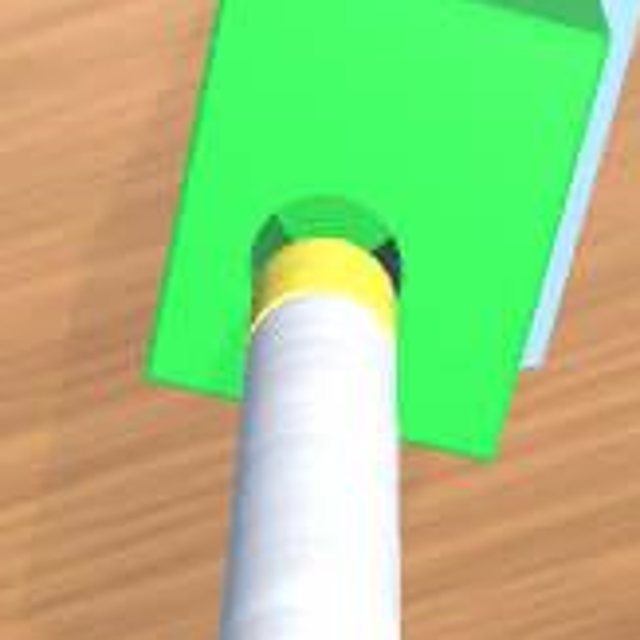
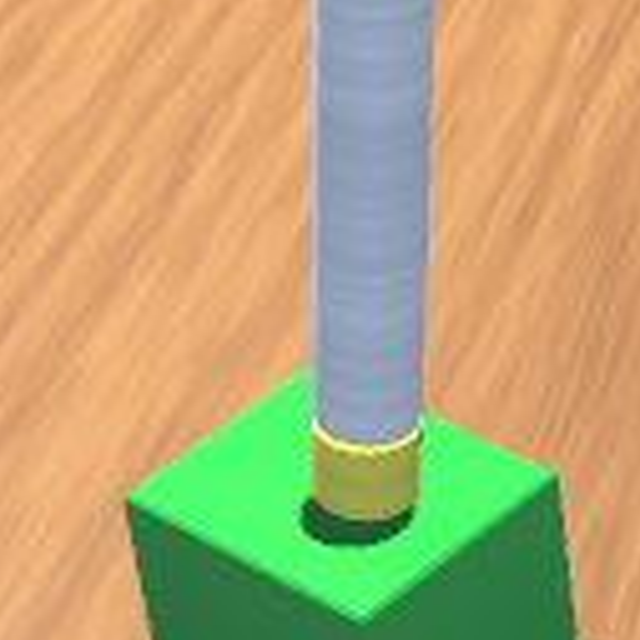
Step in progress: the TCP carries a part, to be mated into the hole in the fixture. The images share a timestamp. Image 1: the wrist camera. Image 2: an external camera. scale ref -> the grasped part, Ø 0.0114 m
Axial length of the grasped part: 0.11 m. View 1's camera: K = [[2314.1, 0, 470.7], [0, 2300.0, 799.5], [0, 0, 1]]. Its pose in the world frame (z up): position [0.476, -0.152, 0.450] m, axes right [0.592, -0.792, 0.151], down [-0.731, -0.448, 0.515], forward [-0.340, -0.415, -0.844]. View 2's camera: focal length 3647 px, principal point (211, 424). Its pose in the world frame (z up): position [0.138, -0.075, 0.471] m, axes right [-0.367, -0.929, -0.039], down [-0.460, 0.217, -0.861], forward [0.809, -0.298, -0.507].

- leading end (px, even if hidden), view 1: (323, 300)
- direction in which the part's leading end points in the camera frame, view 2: [0.01, 0.77, 0.63]
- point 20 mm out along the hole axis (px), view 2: (333, 359)
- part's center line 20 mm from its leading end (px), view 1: (319, 417)
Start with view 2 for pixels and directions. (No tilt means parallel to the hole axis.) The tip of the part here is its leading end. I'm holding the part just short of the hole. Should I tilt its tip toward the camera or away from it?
Toward the camera.
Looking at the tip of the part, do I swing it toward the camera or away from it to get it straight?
Toward
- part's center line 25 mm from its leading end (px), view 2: (368, 303)
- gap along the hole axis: 3.0 mm
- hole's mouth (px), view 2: (357, 511)
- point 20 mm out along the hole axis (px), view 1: (312, 349)
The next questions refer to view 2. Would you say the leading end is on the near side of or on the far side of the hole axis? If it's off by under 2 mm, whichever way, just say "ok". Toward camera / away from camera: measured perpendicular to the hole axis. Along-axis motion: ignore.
ok
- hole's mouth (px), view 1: (325, 271)
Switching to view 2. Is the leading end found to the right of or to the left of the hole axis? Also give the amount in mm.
1.2 mm right
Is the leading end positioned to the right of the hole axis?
yes
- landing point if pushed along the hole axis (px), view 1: (325, 289)
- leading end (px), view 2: (365, 492)
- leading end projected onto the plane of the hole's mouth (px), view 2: (369, 514)
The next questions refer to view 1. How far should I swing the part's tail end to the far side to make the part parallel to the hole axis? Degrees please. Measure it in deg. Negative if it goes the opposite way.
-7.5
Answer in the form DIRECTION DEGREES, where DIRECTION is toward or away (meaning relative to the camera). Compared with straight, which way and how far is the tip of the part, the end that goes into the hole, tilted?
toward 7.5
